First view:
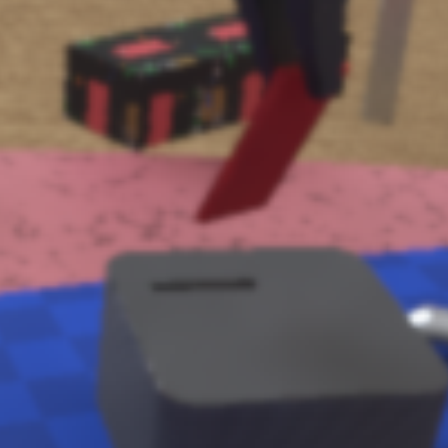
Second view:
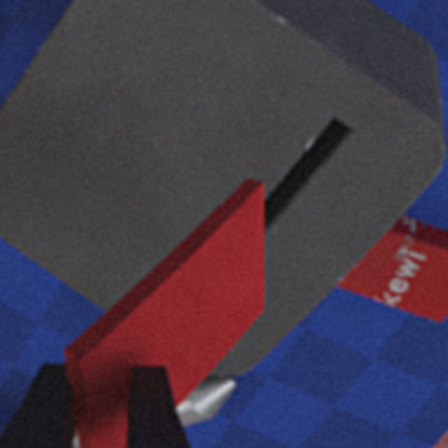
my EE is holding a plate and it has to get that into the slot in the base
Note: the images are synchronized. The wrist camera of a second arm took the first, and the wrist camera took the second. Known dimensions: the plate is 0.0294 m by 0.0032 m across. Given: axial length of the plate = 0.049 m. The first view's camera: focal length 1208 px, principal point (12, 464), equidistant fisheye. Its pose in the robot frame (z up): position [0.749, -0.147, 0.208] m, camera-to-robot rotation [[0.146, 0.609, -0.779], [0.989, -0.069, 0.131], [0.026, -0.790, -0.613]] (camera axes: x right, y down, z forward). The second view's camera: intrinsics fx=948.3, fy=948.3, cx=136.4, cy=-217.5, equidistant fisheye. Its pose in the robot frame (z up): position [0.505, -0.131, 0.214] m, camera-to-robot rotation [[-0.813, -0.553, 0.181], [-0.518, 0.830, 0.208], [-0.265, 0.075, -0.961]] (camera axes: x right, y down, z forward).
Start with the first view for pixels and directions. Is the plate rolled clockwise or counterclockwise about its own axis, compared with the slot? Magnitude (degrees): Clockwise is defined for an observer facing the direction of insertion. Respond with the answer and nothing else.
33 deg counterclockwise
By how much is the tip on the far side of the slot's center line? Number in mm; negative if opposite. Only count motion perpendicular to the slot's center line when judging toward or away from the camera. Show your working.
The first view: tip at (230, 212), slot at (205, 284)
The second view: tip at (256, 246), slot at (295, 179)
Let g be the gap along the axis, d the offset away from the first view's camera, and s the offset to the right in the first view
s ≈ 4.3 mm
In the first view it looks 20.1 mm out along the axis: 0.88 g + 0.48 d = 20.1
In the second view it looks -3.8 mm across the axis (right is positive): 0.72 d - 0.69 s = -3.8
Solving: g = 23.5 mm, d = -1.2 mm
So: -1.2
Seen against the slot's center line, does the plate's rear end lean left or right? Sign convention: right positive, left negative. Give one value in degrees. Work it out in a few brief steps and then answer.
Tip at (230, 212)
30 mm back along its center line: (281, 126)
If it were straight, that would be at (243, 109)
The difference has a component of 39.9 px right
At about 3.9 px/mm, that's 39.9 / 3.9 = 10.2 mm
Its rear end leans asin(10.2 / 30) = 20° that way, so its tip points left
So: 20
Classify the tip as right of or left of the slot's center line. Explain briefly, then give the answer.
Tip at (230, 212), slot at (205, 284)
Gap along the axis ≈ 23.5 mm
Pushed straight in, it lands at (220, 288)
Its miss has a component of 15.5 px right
Scale that way ≈ 3.58 px/mm
Offset = 15.5 / 3.58 = 4.3 mm
So: right
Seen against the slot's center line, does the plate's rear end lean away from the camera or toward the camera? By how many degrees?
7 deg toward
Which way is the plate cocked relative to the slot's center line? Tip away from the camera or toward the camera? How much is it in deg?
7 deg away
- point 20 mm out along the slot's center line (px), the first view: (213, 220)
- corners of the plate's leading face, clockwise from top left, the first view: (192, 218), (258, 200), (265, 208), (200, 226)
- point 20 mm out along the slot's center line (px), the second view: (282, 230)
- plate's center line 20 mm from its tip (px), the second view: (195, 311)
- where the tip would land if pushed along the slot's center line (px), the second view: (274, 185)
